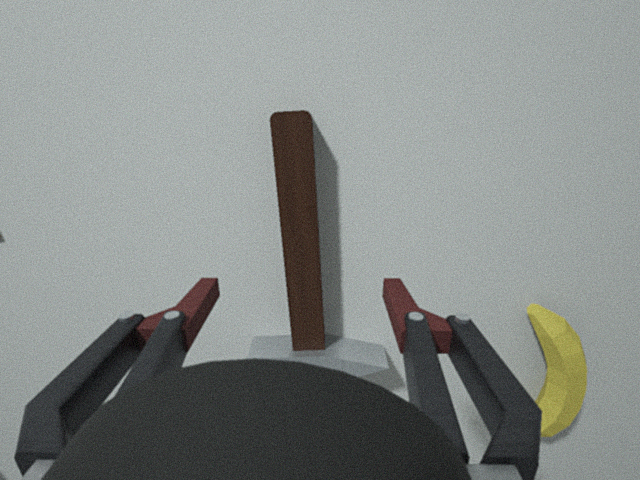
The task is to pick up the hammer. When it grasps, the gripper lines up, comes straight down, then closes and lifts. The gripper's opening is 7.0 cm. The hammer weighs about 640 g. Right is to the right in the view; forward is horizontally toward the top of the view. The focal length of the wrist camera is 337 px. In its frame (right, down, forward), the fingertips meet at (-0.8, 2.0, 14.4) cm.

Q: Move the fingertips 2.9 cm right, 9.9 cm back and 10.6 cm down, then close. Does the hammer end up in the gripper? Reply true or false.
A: false

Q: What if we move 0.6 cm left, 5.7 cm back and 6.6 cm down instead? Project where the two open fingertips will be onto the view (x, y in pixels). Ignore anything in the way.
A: (248, 313) and (352, 313)

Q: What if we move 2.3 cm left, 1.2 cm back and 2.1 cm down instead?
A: (189, 287) and (328, 287)
